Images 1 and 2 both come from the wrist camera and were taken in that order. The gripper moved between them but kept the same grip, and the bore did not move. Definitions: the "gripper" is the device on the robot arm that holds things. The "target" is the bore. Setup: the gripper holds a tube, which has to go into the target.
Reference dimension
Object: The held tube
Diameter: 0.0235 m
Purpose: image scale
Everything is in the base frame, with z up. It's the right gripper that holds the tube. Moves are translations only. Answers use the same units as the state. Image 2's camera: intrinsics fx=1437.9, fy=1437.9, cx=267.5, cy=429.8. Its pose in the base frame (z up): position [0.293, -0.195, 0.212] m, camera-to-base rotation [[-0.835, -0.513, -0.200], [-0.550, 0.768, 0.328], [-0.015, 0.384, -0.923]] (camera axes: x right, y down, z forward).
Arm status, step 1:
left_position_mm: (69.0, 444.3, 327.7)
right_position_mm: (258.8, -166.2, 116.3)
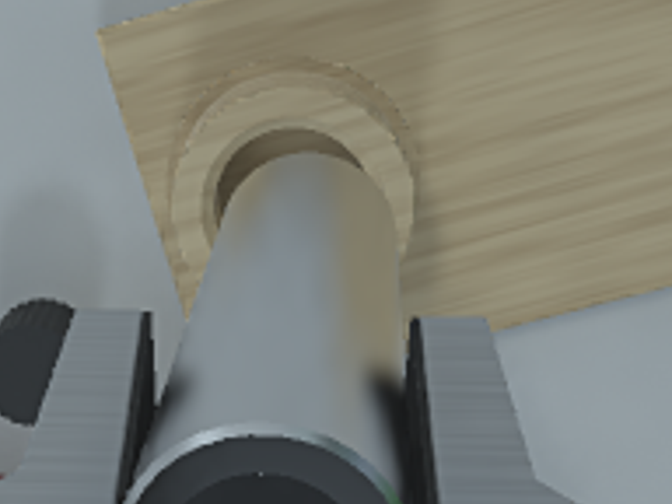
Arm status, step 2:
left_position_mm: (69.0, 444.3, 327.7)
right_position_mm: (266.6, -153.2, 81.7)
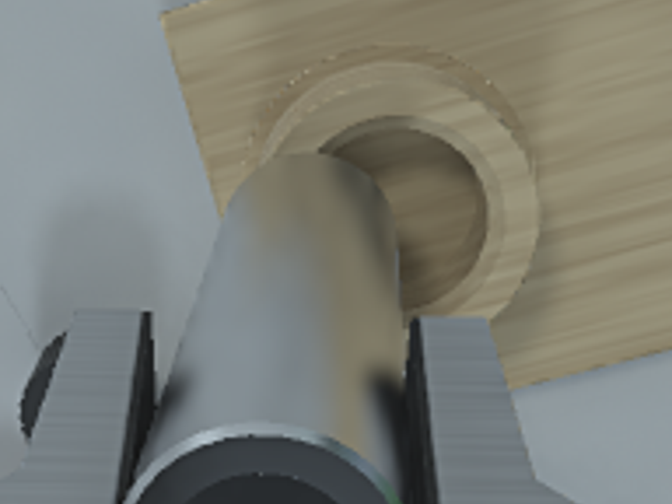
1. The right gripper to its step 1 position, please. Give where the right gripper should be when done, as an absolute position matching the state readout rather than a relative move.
(258.8, -166.2, 116.3)
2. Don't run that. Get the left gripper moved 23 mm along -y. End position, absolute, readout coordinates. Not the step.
(69.0, 421.3, 327.7)
